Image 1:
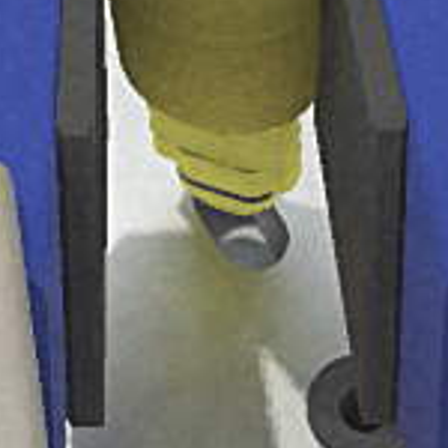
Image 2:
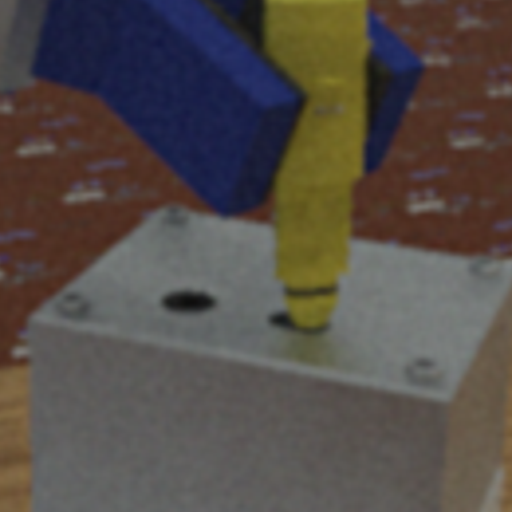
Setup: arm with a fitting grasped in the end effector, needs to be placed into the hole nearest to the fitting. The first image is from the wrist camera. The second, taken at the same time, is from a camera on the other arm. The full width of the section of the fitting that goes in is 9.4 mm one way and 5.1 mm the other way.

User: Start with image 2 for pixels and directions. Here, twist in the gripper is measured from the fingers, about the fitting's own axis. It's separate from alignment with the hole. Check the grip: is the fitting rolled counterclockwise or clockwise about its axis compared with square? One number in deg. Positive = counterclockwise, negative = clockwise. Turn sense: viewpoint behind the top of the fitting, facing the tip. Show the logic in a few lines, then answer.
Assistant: Across its tip, its midline runs from x=295, y=325 to x=326, y=321
Square in the fingers, that would run from x=299, y=327 to x=322, y=319
So it's rolled about 21° clockwise
Answer: -21
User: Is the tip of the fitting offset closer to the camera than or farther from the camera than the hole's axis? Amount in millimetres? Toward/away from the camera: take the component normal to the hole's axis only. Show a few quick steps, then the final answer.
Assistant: Image 2: tip at x=311, y=323, hole at x=299, y=322
Image 1: tip at x=230, y=195, hole at x=240, y=217
Let g be the gap along the axis, d the offset away from image 2's camera, and s the offset to the right in image 2
s ≈ 2.0 mm
In image 2 it looks -0.1 mm out along the axis: 0.9 g + 0.43 d = -0.1
In image 1 it looks 1.9 mm out along the axis: 0.47 g - 0.66 d + 0.58 s = 1.9
Solving: g = 0.3 mm, d = -0.9 mm
Answer: 0.9 mm closer
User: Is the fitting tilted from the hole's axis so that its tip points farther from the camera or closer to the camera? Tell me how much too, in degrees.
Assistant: 5° closer
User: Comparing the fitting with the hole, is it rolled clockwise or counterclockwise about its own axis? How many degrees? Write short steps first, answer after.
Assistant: Across its tip, its midline runs from x=295, y=325 to x=326, y=321
Matched to the hole, that would run from x=295, y=321 to x=326, y=325
So it's rolled about 41° counterclockwise
Answer: 41° counterclockwise
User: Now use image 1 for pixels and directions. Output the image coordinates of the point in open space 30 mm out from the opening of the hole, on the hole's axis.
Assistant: x=242, y=28
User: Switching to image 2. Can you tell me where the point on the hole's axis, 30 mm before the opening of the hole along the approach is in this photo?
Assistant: x=306, y=151
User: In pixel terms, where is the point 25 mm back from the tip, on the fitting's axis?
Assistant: x=313, y=177
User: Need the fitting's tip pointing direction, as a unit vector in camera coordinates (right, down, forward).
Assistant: [0.00, 0.97, 0.24]
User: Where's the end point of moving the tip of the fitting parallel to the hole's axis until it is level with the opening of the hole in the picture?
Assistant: x=311, y=325
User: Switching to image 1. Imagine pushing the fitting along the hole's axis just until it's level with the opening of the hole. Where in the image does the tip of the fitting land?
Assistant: x=230, y=196
